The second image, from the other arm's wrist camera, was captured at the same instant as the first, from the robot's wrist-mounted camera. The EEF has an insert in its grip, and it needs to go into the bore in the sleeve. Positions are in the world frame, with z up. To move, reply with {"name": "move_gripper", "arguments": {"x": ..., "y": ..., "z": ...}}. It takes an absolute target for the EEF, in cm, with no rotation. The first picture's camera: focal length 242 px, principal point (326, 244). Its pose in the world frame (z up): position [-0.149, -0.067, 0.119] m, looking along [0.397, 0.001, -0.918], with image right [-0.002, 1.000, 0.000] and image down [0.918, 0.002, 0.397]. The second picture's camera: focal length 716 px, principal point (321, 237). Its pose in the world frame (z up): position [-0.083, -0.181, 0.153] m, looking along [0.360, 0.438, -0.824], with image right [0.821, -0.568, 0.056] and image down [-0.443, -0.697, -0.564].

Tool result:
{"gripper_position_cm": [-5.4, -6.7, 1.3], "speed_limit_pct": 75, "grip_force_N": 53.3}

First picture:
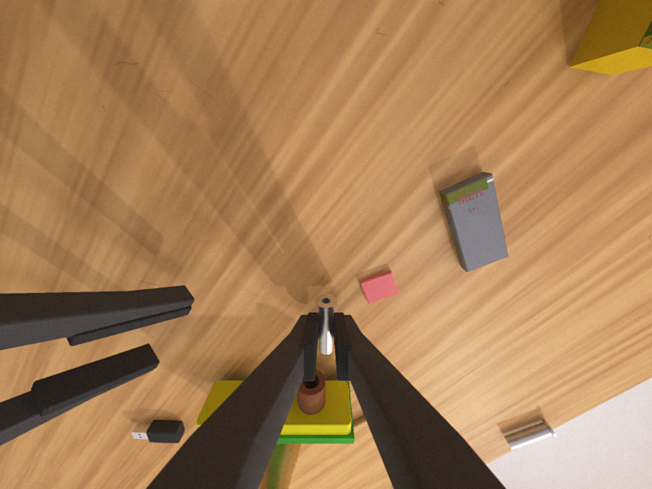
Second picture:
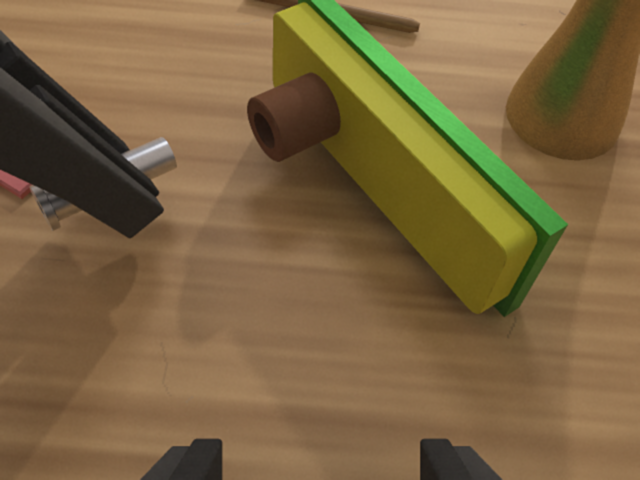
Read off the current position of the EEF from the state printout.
[-5.4, -6.7, 1.3]

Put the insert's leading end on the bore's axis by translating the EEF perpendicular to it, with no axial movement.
{"name": "move_gripper", "arguments": {"x": -5.4, "y": -7.6, "z": 1.6}}
